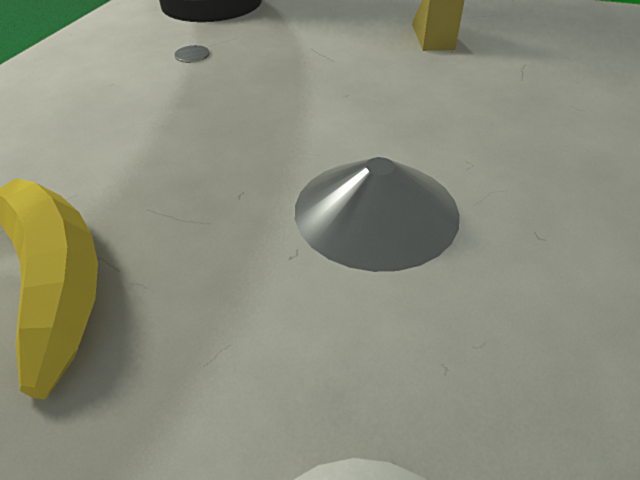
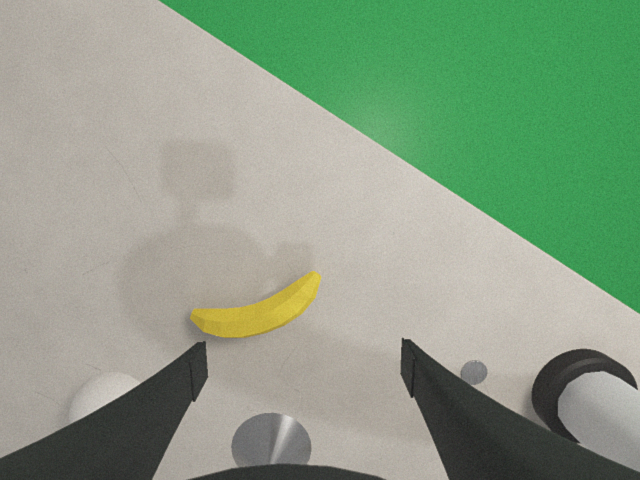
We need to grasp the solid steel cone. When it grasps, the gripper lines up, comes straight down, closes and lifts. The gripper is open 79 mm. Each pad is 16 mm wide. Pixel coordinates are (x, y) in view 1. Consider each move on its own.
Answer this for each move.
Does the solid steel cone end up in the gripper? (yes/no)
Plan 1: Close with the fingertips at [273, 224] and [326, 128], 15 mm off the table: no
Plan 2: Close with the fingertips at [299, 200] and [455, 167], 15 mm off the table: no
